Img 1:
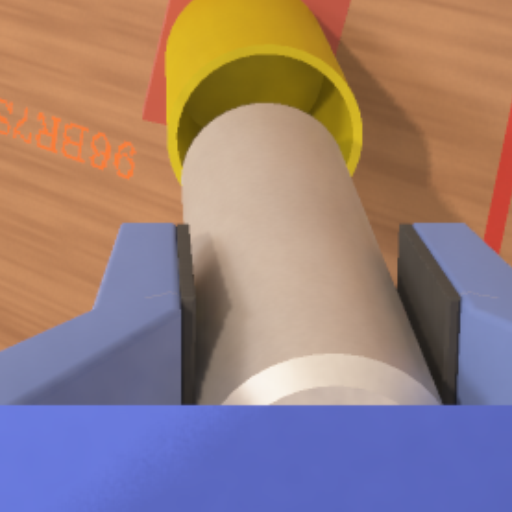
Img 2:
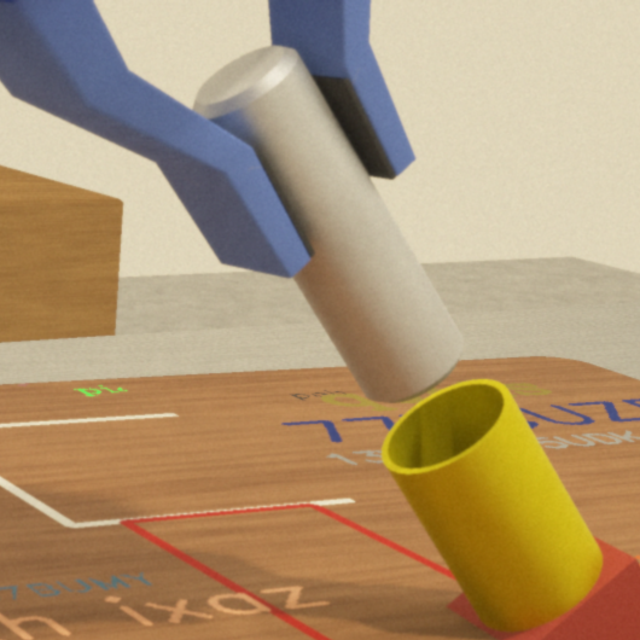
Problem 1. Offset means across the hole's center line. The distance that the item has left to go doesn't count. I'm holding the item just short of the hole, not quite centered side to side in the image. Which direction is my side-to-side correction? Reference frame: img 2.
Leftward.

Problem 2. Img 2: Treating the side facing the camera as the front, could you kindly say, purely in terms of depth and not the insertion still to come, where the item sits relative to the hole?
Behind it

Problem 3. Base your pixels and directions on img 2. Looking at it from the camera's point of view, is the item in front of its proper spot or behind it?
behind

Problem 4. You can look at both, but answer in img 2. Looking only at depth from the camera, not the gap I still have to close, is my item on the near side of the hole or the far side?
It's on the far side.
